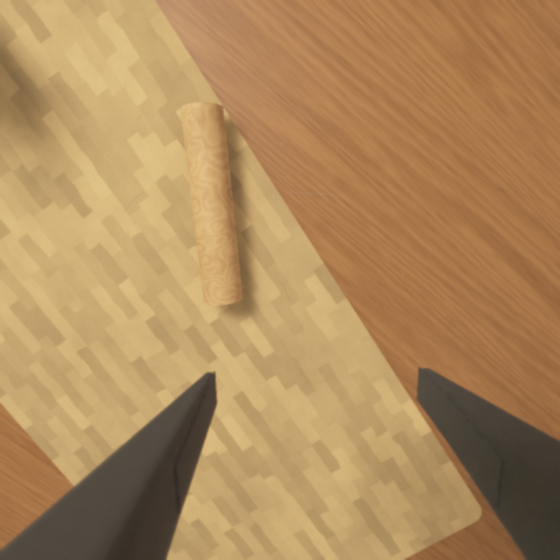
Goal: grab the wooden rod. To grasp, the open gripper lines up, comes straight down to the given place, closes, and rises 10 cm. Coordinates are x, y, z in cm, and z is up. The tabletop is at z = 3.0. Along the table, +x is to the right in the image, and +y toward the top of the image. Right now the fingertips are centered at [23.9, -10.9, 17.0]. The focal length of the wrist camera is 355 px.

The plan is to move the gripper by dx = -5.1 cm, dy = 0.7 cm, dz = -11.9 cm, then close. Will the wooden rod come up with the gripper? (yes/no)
no

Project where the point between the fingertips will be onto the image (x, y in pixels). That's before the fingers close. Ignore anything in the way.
[217, 284]

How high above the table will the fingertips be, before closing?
2.2 cm
